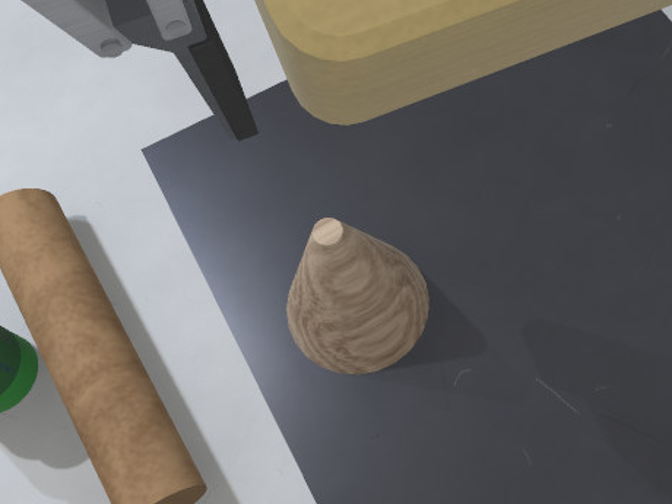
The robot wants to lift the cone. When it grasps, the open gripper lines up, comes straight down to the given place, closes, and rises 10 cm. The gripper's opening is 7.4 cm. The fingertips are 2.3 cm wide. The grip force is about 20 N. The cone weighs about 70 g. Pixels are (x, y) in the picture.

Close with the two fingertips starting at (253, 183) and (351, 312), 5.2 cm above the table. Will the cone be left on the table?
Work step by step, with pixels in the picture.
Way in: clear.
The fingers overlap it by 3.1 cm from their tips.
Width at the pads: 3.1 cm
Once gripped, the pads press on it about 20° from head-on.
Weight: about 70 g
Center of mass: (350, 286), 0.6 cm horizontally from the middle of where it's gripped
The pads can hold that.
Answer: No.
